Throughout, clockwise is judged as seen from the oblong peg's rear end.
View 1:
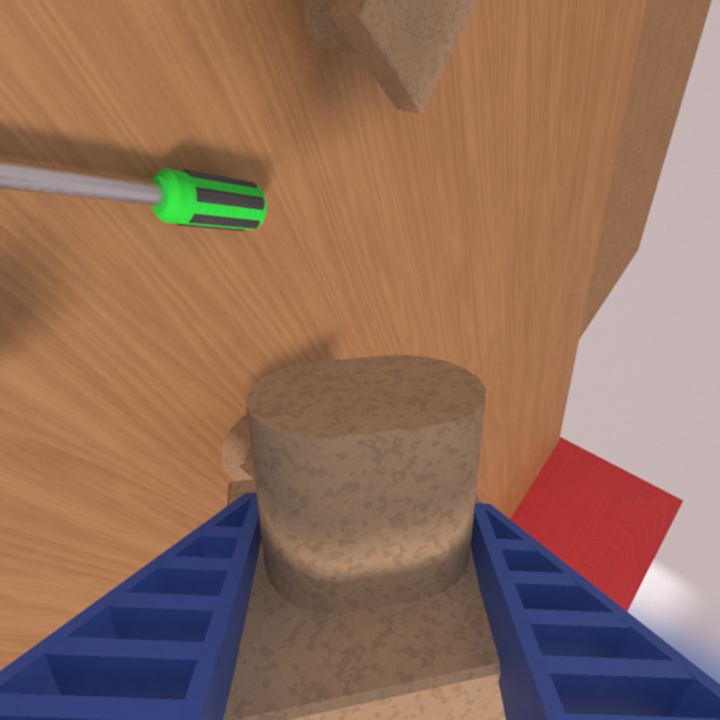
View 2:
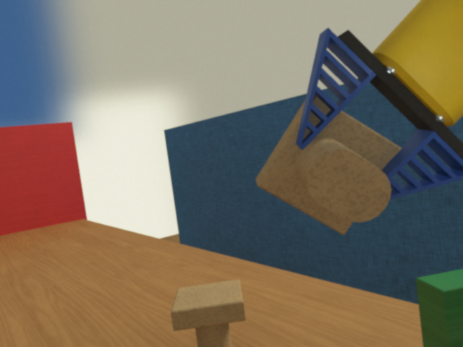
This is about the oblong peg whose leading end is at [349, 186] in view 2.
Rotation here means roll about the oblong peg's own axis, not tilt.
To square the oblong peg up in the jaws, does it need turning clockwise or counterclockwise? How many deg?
Counterclockwise, 11.4°
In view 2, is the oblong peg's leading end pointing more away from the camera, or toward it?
Toward
